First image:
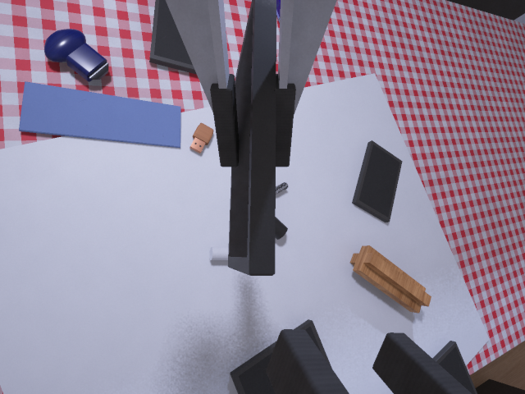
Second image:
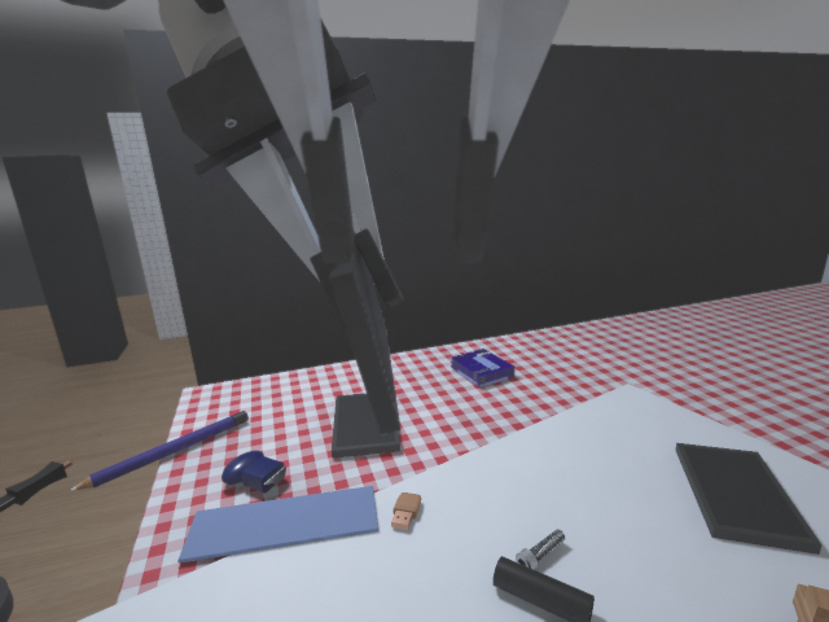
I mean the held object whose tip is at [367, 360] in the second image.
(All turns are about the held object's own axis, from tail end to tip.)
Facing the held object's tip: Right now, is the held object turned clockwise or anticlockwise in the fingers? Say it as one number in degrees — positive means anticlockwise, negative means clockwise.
-12
